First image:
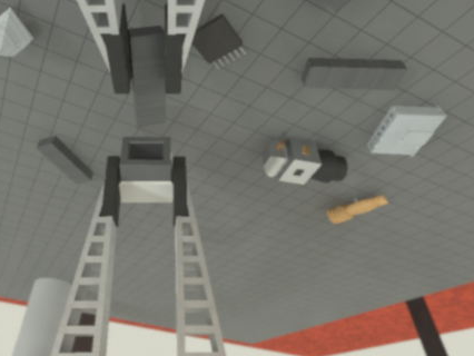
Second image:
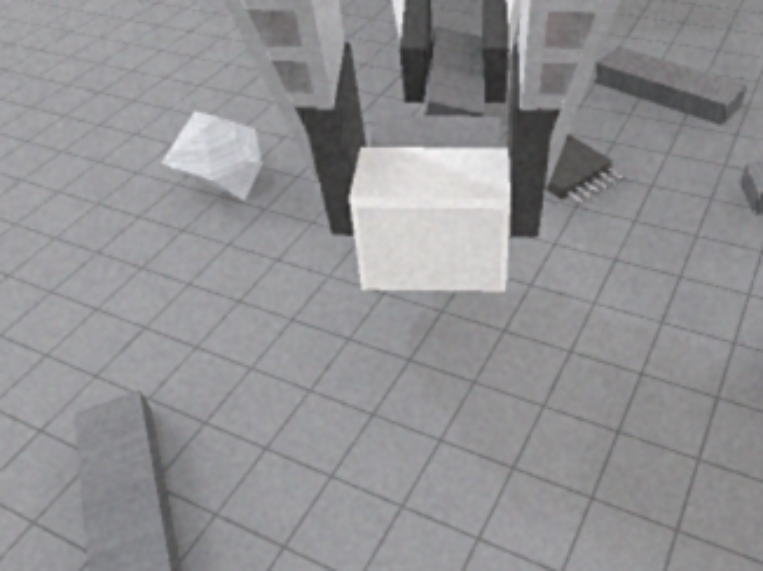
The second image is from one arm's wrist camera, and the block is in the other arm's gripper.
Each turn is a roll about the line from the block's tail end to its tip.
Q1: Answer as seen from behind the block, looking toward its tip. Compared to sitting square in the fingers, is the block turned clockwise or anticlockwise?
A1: anticlockwise
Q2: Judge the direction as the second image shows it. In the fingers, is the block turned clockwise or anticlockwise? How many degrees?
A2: clockwise, 14°
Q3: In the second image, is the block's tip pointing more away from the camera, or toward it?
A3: toward
